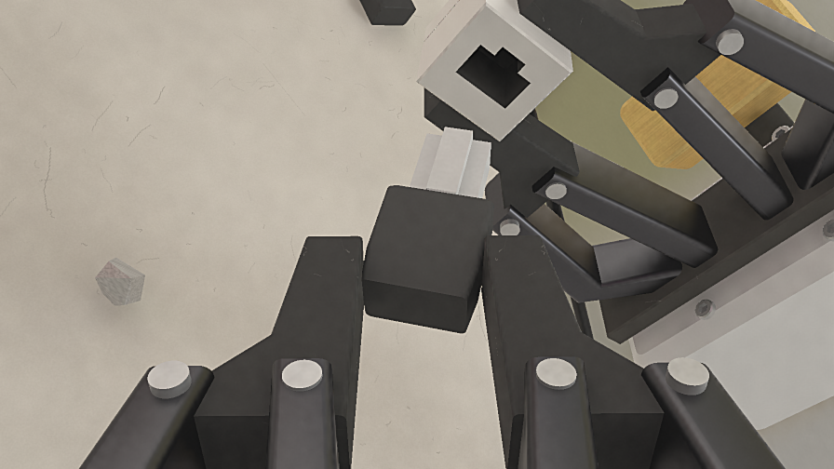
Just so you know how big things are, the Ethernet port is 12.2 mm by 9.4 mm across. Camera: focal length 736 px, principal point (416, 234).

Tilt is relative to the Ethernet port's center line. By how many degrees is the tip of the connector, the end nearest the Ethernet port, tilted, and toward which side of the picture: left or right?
8° to the right
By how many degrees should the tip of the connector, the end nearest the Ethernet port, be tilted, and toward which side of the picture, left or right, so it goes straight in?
8° to the left
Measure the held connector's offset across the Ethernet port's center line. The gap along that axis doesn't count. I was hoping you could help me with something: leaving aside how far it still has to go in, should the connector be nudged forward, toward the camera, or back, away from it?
forward
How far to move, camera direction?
8.1 mm toward the camera.
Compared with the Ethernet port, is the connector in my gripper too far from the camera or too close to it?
It's too far from the camera.
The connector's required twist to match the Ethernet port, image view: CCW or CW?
CW
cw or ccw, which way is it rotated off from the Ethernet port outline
ccw
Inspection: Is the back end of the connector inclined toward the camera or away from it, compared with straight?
The back end is inclined 11° away from the camera.
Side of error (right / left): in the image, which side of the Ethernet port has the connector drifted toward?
Left
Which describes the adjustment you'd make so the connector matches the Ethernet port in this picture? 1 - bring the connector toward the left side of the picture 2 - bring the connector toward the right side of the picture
2
